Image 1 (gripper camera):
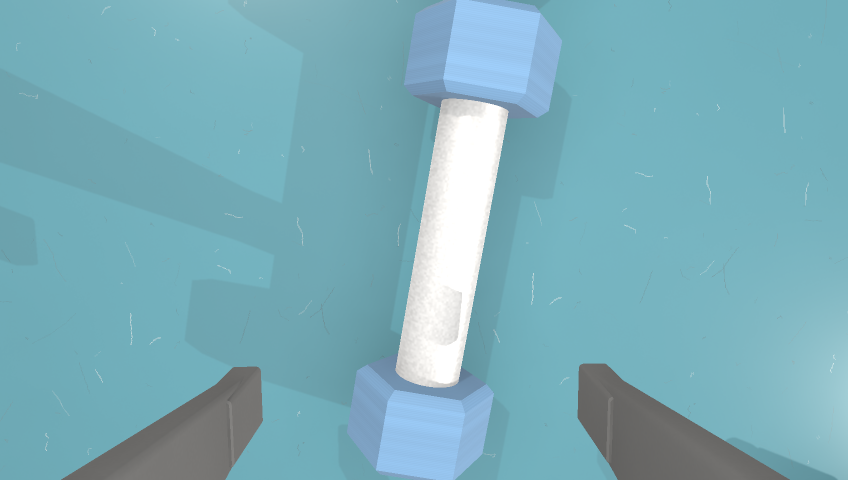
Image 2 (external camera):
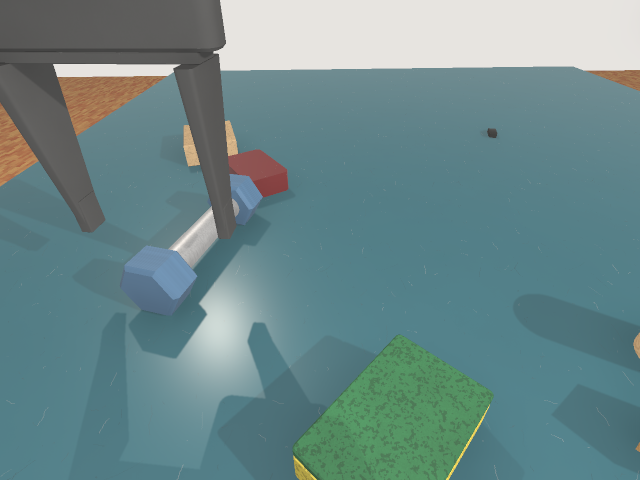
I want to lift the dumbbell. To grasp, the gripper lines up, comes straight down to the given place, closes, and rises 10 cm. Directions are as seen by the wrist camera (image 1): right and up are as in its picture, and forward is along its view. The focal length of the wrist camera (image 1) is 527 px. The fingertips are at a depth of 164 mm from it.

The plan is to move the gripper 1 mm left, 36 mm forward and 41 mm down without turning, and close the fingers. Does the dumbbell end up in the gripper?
No.

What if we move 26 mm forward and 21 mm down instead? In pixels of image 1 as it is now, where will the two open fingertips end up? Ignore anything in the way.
(284, 431) and (556, 428)

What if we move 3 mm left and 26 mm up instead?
(253, 310) and (569, 307)

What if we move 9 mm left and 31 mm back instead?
(189, 430) and (577, 426)

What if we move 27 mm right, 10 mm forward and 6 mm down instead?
(354, 404) and (650, 401)
